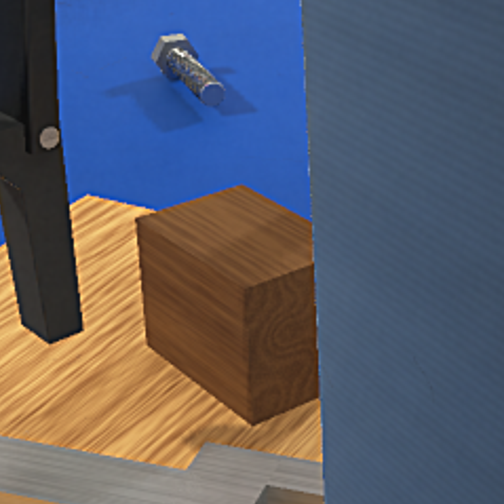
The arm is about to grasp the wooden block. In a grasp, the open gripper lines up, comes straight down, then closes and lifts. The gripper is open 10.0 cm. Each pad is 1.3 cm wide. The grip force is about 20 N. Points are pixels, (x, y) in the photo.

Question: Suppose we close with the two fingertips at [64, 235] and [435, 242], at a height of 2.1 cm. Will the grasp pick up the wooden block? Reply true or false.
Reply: false
